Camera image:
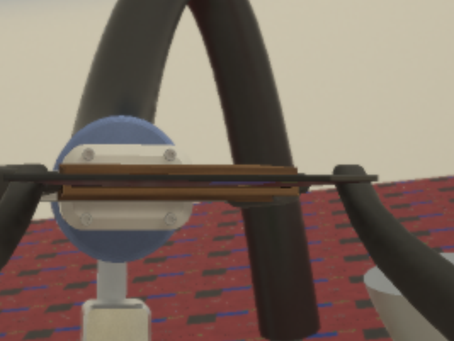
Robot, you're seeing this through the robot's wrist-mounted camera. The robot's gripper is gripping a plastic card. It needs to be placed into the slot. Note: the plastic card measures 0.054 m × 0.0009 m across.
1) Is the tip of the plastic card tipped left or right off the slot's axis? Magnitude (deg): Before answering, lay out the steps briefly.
Tip at [190, 184]
50 mm back along its center line: [190, 181]
If it were straight, that would be at [227, 181]
The difference has a component of 37.0 px left
At about 5.41 px/mm, that's 37.0 / 5.41 = 6.8 mm
Its tail end leans asin(6.8 / 50) = 8° that way, so its tip points right
Answer: Right, 8°
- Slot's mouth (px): [182, 180]
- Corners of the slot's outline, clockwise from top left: [71, 173], [290, 174], [291, 187], [70, 187]
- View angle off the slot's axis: 7°

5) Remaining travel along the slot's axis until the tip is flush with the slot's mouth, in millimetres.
Unclear from nearly end-on: about 0 to 22 mm. A side view would help.
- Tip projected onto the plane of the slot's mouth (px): [181, 185]
